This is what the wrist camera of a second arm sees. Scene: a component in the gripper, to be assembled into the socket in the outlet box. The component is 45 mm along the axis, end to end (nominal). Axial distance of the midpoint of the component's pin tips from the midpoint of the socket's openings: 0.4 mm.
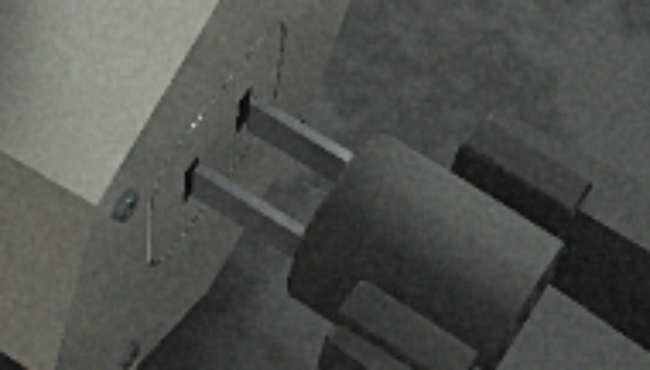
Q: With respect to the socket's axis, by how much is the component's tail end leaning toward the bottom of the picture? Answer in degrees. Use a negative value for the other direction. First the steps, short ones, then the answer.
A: Leading end at (222, 144)
30 mm back along its center line: (419, 266)
If it were straight, that would be at (424, 259)
The difference has a component of 9.0 px toward the bottom of the picture
At about 7.98 px/mm, that's 9.0 / 7.98 = 1.1 mm
Its tail end leans asin(1.1 / 30) = 2° that way, so its leading end points toward the top of the picture
Final answer: +2
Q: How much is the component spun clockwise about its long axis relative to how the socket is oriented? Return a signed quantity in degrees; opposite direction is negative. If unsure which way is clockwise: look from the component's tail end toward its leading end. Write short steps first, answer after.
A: Across its leading end, its midline runs from (190, 181) to (252, 108)
Matched to the socket, that would run from (190, 182) to (252, 107)
So it's rolled about 1° clockwise
Final answer: +1
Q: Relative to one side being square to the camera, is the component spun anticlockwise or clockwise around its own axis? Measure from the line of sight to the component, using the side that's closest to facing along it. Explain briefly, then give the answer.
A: Across its leading end, its midline runs from (190, 181) to (252, 108)
Square to the camera, that would run from (193, 191) to (250, 97)
So it's rolled about 30° clockwise
Final answer: Clockwise
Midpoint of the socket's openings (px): (217, 144)
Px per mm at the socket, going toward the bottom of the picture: 7.7
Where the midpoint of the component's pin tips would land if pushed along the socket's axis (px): (219, 142)
